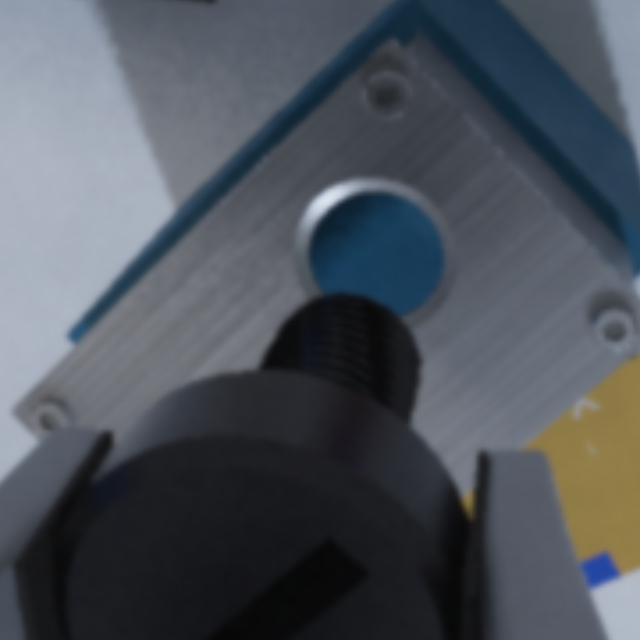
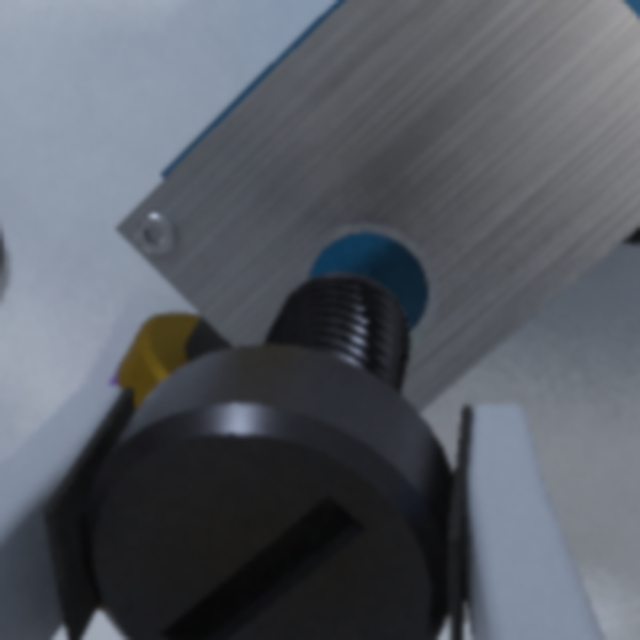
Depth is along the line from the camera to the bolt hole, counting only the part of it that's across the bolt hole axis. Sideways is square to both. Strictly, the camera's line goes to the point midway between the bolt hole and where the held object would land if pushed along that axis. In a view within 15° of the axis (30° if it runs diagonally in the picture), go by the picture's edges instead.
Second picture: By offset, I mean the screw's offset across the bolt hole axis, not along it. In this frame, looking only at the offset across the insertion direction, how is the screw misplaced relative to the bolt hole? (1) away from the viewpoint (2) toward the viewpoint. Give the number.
2

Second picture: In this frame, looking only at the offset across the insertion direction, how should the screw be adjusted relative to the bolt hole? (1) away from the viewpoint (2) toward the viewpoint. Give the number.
1

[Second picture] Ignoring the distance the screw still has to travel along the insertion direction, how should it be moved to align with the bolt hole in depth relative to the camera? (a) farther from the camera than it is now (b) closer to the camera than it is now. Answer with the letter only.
a
